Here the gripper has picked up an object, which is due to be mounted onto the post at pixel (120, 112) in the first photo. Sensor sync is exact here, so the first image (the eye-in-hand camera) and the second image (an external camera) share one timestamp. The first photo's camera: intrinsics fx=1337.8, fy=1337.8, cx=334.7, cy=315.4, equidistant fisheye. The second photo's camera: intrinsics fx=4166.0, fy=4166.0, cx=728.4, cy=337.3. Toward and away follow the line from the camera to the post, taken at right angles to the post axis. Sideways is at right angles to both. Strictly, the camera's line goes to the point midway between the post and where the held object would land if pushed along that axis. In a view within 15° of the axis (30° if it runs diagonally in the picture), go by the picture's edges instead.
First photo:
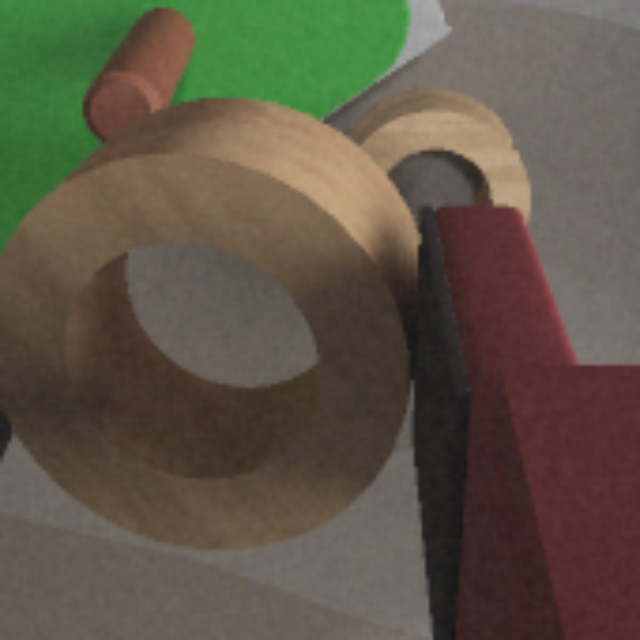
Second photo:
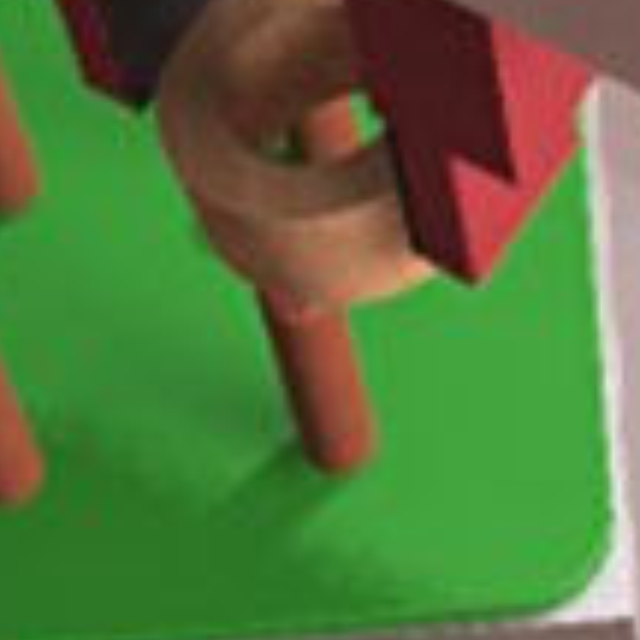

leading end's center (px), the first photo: [236, 283]
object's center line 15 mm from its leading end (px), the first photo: [195, 355]
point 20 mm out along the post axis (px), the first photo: [92, 160]
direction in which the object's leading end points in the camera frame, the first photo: [0.15, -0.40, 0.90]
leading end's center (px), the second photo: [352, 172]
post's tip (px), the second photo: [294, 283]
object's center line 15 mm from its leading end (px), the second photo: [317, 94]
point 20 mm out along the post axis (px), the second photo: [271, 201]
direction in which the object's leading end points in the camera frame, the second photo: [0.17, 0.52, 0.83]
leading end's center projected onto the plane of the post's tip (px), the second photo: [400, 368]
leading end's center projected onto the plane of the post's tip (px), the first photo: [263, 137]
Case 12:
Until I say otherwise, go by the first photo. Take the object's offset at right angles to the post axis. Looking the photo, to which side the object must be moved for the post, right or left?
Left
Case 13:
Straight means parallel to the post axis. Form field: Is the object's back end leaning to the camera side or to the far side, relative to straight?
The back end leans 3° to the far side.
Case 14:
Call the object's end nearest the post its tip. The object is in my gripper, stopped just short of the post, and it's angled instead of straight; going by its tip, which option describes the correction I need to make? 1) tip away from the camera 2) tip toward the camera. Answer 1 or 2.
1
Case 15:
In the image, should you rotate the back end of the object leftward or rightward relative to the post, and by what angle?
Rightward, 8°
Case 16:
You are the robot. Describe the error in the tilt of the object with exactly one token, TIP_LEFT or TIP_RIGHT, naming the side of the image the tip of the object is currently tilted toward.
TIP_RIGHT
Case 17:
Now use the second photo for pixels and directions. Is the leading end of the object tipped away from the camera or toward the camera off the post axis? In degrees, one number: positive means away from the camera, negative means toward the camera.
-6
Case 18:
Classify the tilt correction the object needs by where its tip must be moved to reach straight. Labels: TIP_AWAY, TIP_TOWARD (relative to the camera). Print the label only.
TIP_AWAY
